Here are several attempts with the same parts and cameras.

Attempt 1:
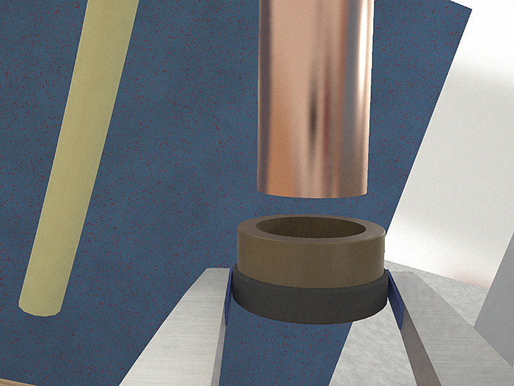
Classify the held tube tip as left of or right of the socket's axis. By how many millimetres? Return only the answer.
0 mm

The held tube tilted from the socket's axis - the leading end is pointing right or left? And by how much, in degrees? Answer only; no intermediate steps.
0 degrees

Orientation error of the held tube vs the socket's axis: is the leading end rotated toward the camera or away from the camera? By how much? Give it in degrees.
0 degrees

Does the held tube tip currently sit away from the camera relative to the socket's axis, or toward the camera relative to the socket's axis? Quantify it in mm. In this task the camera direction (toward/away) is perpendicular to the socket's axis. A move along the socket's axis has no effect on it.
0 mm

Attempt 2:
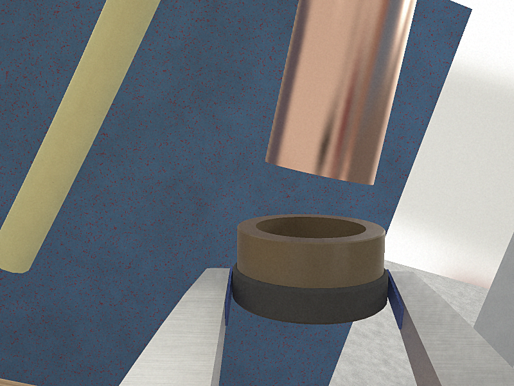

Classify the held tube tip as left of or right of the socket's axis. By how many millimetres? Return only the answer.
2 mm right

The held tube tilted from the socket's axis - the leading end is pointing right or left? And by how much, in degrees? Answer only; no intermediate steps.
11 degrees left

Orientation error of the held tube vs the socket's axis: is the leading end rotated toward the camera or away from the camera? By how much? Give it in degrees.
3 degrees toward

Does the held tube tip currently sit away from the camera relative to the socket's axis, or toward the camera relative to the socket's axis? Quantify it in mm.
1 mm toward

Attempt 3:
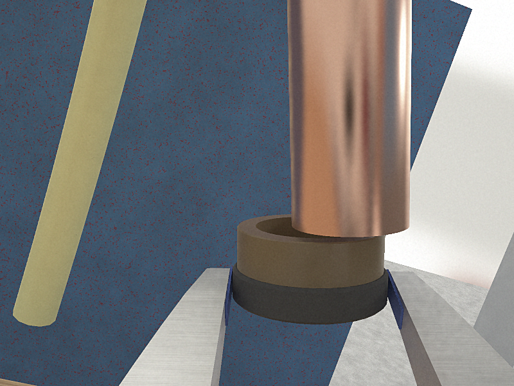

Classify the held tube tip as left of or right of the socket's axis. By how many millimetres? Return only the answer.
12 mm right

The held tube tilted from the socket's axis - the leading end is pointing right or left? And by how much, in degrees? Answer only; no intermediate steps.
2 degrees right

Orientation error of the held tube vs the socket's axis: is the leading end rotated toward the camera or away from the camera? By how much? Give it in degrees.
1 degree away

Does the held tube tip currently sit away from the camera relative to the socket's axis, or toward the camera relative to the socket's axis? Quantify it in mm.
10 mm toward

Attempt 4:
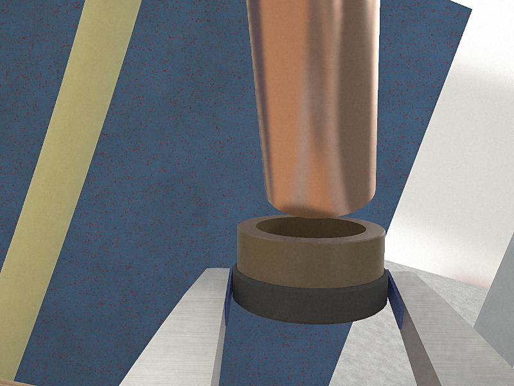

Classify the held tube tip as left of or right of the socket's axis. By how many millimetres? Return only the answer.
3 mm right

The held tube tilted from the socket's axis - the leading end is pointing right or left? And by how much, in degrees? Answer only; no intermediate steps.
3 degrees right

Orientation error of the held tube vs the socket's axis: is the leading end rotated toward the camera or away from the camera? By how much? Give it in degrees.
24 degrees away

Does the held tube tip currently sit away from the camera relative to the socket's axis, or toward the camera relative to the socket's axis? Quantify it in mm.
0 mm

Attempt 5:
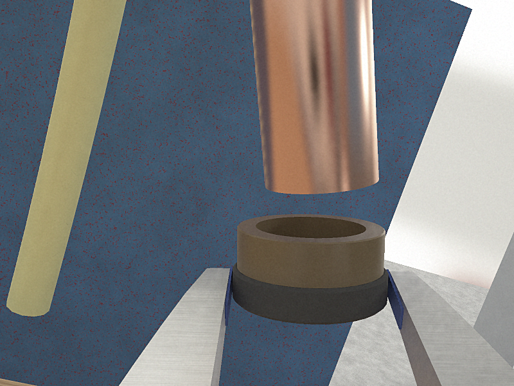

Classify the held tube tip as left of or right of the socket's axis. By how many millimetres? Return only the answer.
3 mm right

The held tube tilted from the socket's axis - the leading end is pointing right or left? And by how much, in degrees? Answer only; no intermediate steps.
5 degrees right

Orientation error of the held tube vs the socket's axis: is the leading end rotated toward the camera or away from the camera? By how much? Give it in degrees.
4 degrees away

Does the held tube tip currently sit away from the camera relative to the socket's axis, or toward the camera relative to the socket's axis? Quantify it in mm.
5 mm toward

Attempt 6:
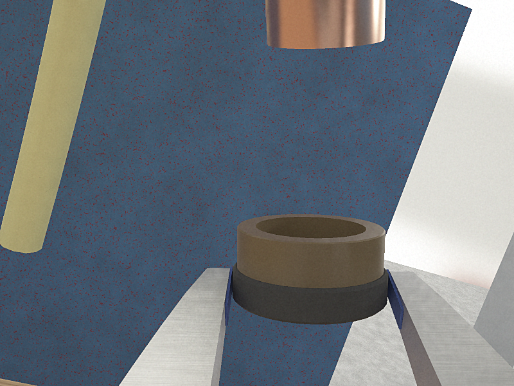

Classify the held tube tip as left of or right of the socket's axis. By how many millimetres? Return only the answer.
3 mm right

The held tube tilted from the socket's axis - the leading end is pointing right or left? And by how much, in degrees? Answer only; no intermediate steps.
2 degrees right

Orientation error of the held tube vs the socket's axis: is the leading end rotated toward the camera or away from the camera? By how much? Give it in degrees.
14 degrees away

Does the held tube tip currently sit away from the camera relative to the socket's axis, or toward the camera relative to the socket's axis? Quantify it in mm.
4 mm toward
